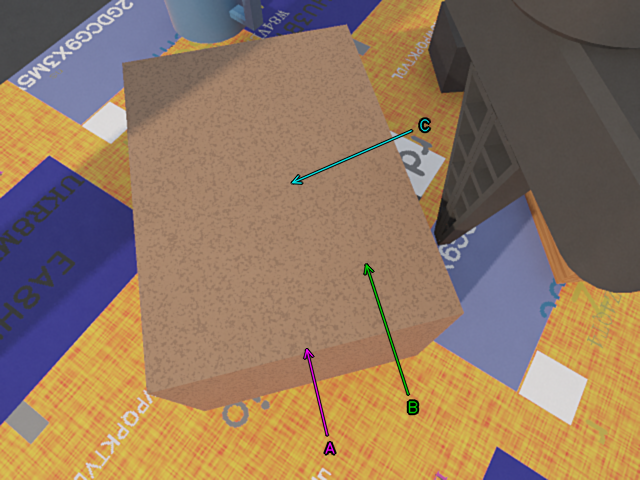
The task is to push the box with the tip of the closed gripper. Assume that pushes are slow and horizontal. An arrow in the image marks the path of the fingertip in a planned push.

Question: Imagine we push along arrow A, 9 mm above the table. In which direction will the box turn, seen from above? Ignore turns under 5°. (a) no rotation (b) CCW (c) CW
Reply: a
